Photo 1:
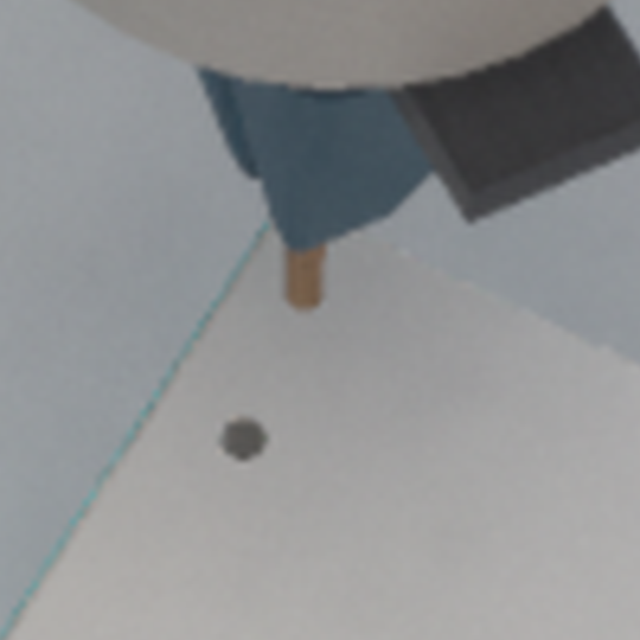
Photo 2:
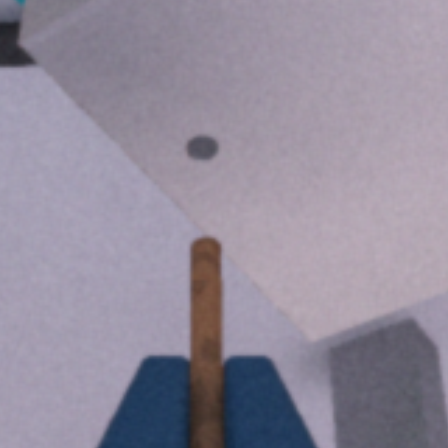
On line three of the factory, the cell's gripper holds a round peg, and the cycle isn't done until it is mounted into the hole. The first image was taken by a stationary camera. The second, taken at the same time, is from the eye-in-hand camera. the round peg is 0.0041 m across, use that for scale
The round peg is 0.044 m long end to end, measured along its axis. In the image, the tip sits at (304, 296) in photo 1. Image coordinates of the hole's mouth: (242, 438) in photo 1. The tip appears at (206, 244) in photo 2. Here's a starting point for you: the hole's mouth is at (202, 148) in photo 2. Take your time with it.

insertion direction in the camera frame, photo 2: [0.00, -0.83, 0.56]
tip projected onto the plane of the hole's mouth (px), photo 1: (304, 416)

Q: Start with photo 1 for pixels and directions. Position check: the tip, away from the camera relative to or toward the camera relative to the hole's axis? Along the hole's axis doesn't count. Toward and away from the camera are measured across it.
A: away

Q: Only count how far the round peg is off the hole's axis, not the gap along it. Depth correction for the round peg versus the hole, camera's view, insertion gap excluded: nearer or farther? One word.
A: nearer
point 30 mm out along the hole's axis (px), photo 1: (240, 298)
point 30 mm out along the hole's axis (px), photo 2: (201, 302)
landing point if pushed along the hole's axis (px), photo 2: (206, 112)
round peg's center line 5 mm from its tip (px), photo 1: (304, 271)

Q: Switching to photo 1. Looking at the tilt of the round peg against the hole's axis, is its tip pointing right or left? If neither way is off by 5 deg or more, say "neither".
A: neither
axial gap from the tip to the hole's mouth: 25.8 mm
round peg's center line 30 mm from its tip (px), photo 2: (207, 435)
